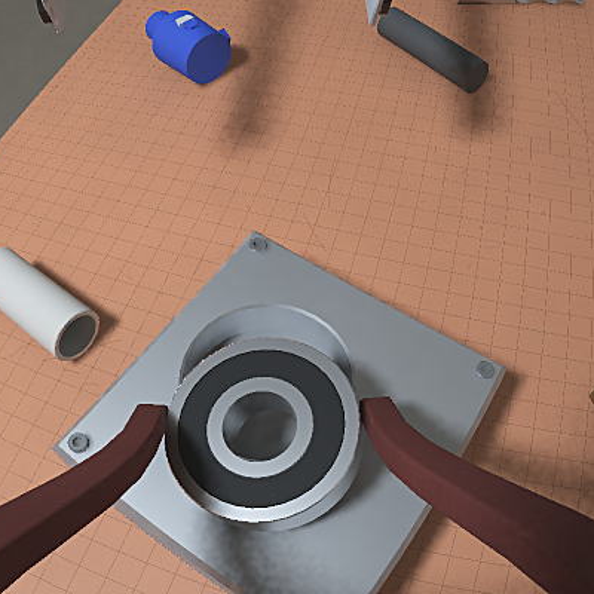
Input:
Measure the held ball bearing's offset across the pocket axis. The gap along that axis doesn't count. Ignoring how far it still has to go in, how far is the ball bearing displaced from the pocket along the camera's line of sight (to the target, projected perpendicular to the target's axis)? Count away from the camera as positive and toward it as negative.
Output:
-18.5 mm

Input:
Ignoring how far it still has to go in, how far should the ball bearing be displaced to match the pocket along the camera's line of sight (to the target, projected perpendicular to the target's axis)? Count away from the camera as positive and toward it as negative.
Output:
+18.5 mm

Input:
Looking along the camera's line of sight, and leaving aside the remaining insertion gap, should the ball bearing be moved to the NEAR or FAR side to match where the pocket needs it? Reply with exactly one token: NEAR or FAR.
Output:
FAR

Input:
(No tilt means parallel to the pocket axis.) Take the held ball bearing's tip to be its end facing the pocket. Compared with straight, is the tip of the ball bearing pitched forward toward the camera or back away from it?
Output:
The tip is pitched back away from the camera.

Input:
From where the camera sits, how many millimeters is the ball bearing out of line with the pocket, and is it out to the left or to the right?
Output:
1.1 mm, to the right

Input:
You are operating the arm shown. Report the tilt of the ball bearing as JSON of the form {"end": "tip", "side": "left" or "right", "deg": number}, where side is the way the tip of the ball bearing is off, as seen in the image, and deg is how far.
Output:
{"end": "tip", "side": "right", "deg": 11}

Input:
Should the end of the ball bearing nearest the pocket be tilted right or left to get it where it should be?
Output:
left
